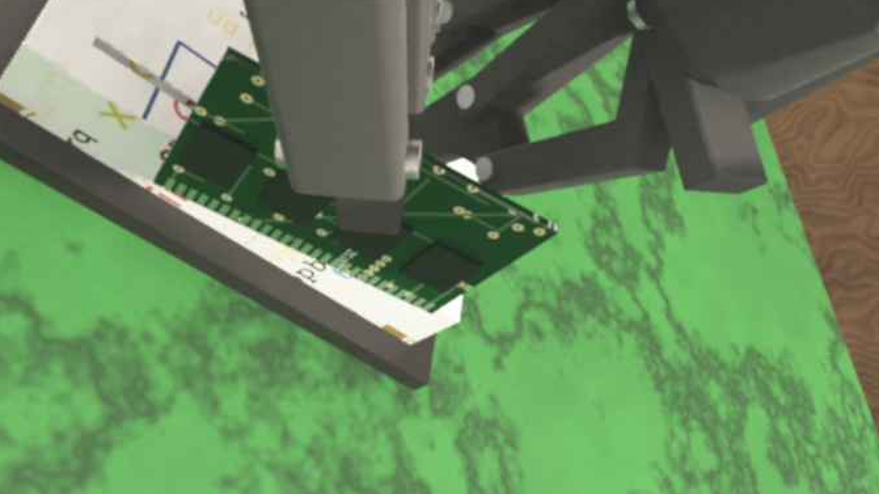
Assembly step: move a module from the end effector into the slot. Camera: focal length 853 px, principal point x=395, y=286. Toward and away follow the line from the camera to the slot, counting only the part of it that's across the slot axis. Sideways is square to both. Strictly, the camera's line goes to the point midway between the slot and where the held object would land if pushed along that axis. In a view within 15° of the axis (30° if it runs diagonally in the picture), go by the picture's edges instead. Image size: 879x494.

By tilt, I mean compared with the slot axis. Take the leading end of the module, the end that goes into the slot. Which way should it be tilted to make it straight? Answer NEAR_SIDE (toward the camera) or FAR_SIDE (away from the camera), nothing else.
NEAR_SIDE
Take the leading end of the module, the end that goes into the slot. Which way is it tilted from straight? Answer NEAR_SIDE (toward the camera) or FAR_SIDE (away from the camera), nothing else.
FAR_SIDE
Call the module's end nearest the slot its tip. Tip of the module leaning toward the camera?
No
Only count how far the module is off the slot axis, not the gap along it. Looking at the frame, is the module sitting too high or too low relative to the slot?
Too low
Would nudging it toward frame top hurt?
No
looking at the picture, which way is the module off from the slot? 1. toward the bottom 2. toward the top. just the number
1
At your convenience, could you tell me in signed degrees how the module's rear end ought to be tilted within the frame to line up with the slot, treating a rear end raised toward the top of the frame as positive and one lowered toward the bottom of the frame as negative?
-7°
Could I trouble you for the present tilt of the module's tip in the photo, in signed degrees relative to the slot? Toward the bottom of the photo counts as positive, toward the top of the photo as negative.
+7°
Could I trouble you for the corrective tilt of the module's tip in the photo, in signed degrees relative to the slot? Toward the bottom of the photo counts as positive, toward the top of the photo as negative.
-7°
